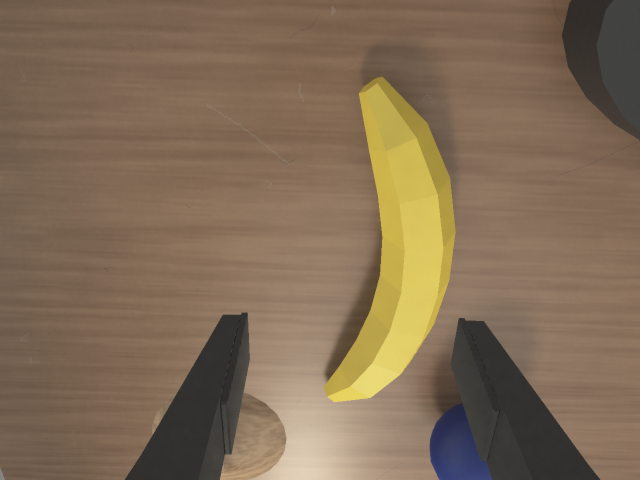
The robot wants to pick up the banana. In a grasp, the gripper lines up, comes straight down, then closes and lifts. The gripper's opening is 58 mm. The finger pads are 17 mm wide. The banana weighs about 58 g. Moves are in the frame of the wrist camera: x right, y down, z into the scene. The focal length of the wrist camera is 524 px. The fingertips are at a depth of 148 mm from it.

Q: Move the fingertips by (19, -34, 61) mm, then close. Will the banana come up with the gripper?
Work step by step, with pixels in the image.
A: Open fingertips: (317, 223) and (462, 227)
Their height above the table: 7 mm
Way in: clear.
The fingers overlap it by 18 mm from their tips.
Width at the pads: 31 mm
Once gripped, the pads press on it about 5° from head-on.
Weight: about 58 g
Center of mass: (398, 275), 21 mm horizontally from the middle of where it's gripped
The pads can hold that.
Answer: Yes

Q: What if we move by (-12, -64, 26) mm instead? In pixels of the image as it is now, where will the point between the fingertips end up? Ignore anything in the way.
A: (309, 130)

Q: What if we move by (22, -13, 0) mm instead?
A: (430, 292)

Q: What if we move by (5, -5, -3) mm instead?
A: (368, 321)

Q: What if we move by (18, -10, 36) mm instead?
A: (396, 292)

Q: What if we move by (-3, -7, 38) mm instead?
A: (336, 297)

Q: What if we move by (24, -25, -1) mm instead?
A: (438, 248)

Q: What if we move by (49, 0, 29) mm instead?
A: (492, 322)
